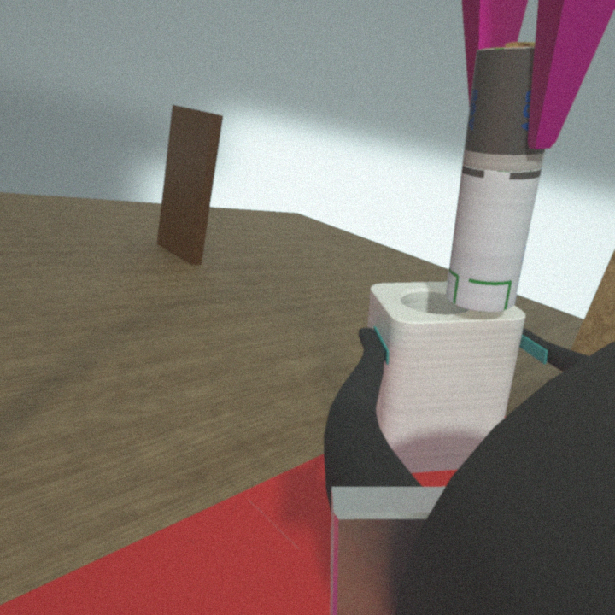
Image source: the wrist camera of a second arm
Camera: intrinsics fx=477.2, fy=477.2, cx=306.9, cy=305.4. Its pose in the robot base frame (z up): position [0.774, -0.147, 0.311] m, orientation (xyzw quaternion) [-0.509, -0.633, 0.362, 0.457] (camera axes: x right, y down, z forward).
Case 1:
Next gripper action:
Swing the gripped battery's tail end 4 degrees to the far side, pivoting on its tip. Shift the gripped battery 1.39 cm left and 0.81 cm to the far side. Then guide it straight in.
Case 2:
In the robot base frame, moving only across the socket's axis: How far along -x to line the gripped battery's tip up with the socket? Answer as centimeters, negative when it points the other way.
1.15
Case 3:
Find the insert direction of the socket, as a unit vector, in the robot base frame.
[-0.06, 0.19, -0.98]
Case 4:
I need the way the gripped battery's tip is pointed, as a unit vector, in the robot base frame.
[-0.13, 0.21, -0.97]
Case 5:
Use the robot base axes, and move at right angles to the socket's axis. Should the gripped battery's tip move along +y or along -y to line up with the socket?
-y
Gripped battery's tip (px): (479, 298)
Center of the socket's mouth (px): (434, 300)
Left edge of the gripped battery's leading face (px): (445, 294)
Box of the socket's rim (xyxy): [401, 289, 469, 313]
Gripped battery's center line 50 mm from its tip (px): (506, 131)
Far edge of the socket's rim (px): (437, 289)
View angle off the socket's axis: 70 degrees
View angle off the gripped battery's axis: 67 degrees
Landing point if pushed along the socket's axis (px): (476, 314)
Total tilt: 4 degrees
